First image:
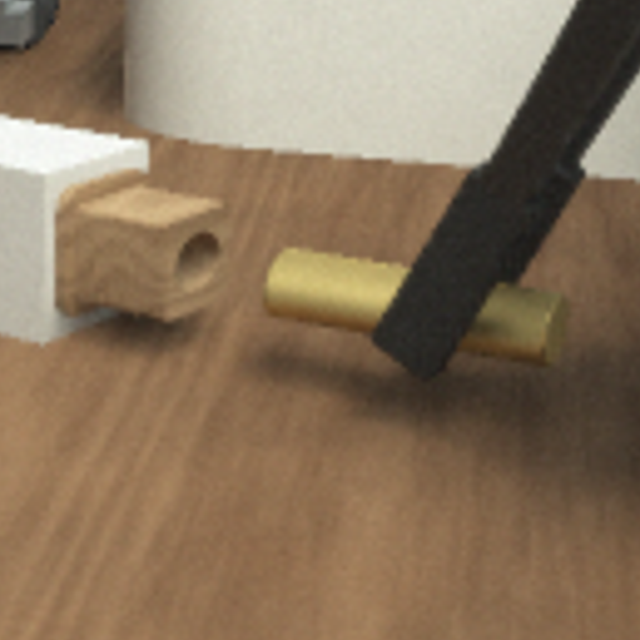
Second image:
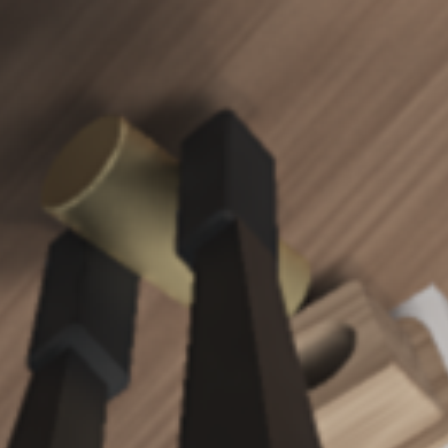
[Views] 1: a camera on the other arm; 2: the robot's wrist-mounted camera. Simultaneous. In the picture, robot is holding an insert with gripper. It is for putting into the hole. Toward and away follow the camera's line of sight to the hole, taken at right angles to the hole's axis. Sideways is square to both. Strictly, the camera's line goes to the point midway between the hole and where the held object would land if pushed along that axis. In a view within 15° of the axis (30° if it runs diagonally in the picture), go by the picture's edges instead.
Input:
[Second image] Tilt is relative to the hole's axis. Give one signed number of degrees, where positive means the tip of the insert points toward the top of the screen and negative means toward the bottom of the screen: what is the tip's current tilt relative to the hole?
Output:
6
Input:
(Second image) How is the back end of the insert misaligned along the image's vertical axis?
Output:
Tilted down
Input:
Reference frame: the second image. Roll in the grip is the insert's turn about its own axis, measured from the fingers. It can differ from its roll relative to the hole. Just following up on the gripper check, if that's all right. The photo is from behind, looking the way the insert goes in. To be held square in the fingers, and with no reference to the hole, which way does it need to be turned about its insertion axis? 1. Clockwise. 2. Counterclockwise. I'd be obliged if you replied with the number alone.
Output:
1
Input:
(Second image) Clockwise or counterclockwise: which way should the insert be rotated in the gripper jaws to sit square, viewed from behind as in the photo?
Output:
Clockwise
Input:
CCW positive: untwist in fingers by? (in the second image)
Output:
-17°
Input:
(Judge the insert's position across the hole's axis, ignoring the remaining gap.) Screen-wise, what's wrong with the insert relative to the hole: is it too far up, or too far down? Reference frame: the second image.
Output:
It's too far up on the screen.
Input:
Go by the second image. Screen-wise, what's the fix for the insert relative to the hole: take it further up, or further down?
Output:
Take it further down on the screen.
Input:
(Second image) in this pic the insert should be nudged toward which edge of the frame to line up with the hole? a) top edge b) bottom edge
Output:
b
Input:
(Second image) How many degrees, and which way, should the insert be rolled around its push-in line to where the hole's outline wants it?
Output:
18° clockwise.
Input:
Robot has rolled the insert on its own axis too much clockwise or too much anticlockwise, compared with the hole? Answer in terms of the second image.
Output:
anticlockwise
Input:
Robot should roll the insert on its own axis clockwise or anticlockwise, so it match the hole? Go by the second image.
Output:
clockwise
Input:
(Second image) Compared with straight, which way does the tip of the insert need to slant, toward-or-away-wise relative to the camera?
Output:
Away from the camera
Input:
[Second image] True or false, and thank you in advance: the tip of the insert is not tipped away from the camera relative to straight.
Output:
True
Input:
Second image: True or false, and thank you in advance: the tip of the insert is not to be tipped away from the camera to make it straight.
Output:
False
